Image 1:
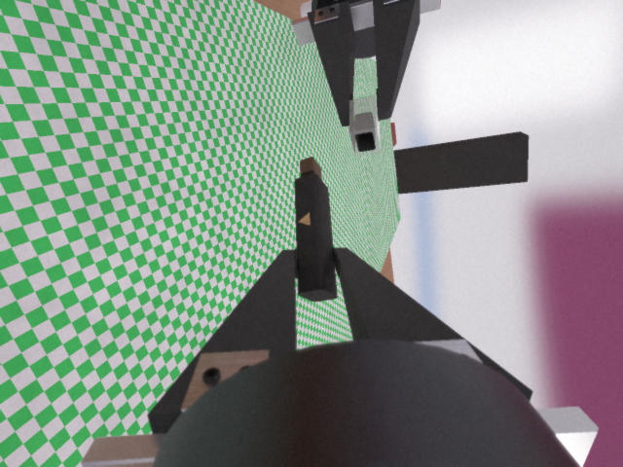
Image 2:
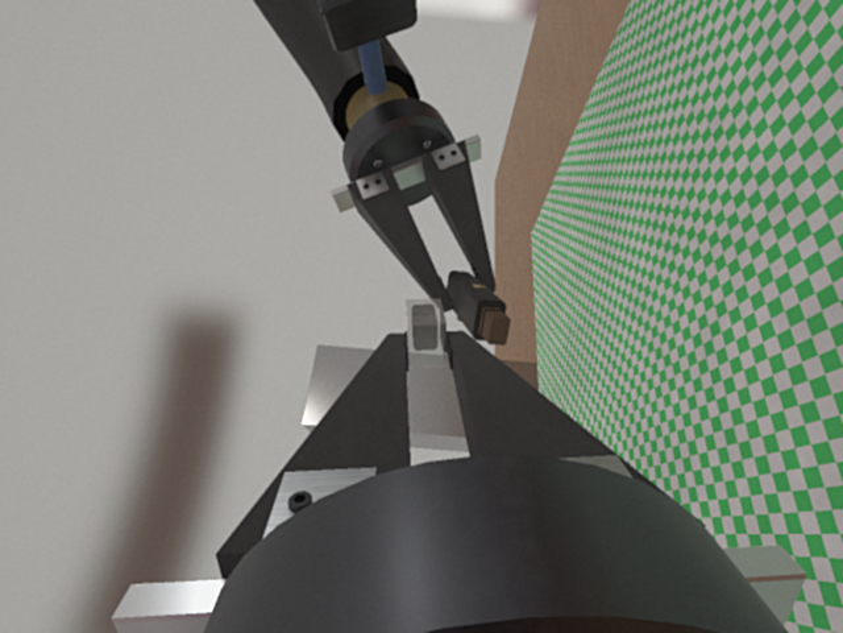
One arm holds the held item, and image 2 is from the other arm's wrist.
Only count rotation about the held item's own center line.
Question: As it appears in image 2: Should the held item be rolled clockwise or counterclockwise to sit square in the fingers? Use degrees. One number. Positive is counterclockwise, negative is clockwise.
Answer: 26.6
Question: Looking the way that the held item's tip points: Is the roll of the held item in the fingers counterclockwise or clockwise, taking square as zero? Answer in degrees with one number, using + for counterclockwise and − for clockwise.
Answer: 26.6
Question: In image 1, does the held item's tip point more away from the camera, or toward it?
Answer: away
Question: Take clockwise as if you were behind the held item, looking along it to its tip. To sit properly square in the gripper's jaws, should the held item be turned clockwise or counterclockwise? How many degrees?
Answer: clockwise, 26.6 deg
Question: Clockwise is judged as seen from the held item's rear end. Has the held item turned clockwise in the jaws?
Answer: no
